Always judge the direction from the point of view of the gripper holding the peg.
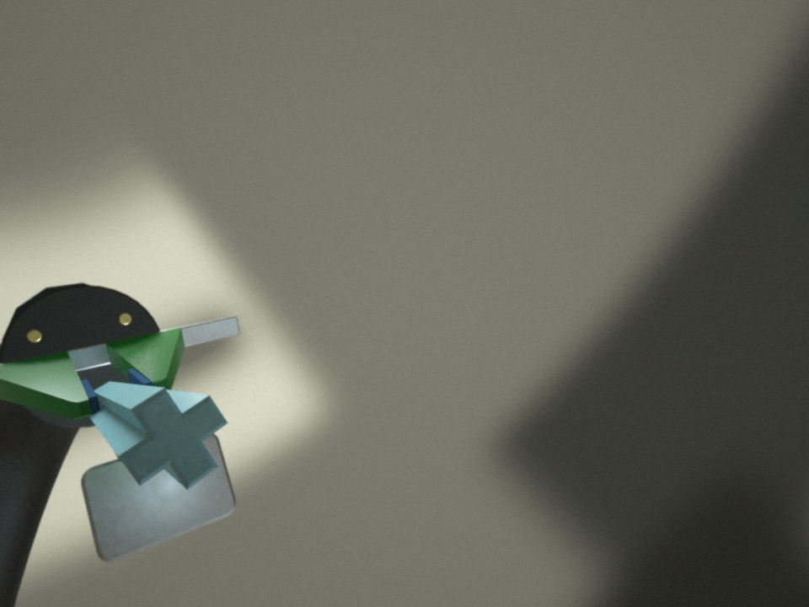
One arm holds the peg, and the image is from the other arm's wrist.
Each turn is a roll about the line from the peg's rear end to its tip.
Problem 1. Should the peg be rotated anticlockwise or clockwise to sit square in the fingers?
anticlockwise
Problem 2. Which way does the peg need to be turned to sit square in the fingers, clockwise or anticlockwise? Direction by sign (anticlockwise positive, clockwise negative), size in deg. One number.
20
